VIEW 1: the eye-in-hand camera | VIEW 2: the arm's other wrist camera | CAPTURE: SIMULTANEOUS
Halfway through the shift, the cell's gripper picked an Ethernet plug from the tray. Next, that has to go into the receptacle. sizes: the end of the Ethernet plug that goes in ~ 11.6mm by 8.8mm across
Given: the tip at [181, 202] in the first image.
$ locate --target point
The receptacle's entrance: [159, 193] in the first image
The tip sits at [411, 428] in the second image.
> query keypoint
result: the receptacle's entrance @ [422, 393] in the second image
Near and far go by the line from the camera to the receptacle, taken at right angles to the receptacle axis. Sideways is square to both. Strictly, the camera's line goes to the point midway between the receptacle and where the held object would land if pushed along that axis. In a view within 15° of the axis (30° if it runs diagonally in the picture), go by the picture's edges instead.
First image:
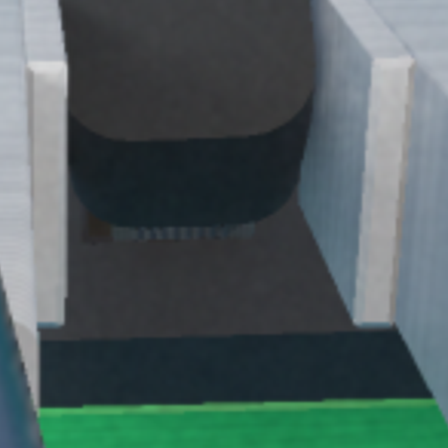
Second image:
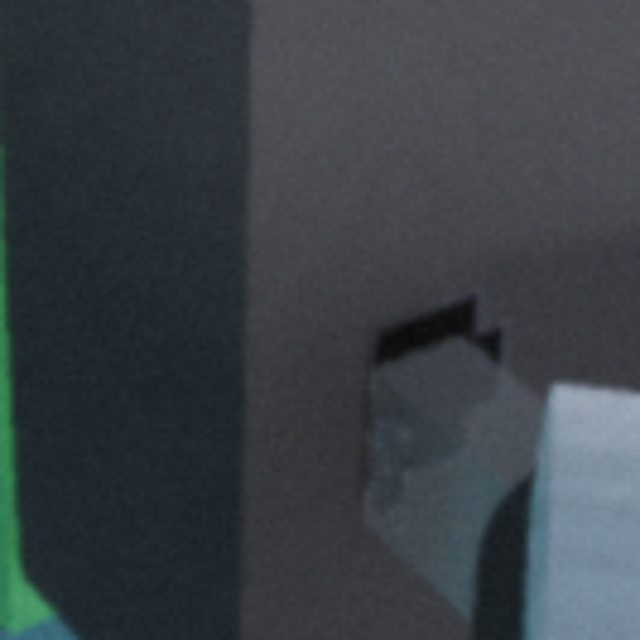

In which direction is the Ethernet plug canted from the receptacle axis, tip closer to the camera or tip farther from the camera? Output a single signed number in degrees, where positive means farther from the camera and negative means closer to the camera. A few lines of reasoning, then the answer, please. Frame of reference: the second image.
Tip at [411, 428]
10 mm back along its center line: [512, 516]
If it were straight, that would be at [511, 522]
The difference has a component of 3.8 px closer to the camera
At about 9.67 px/mm, that's 3.8 / 9.67 = 0.4 mm
Its rear end leans asin(0.4 / 10) = 2° that way, so its tip points farther from the camera
=> 2
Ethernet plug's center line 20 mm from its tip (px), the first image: [182, 117]
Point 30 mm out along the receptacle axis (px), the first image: [177, 52]
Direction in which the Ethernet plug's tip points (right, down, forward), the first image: [0.18, 0.33, 0.93]
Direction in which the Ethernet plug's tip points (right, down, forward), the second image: [-0.63, -0.51, 0.58]
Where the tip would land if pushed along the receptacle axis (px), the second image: [404, 422]
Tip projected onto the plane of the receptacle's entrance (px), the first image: [180, 205]
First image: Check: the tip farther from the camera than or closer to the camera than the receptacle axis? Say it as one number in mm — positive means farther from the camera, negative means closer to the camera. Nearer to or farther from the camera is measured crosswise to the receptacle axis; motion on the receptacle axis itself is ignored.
-0.8
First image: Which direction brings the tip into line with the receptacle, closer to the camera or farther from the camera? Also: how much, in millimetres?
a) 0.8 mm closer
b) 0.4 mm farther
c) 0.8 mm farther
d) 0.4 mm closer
c
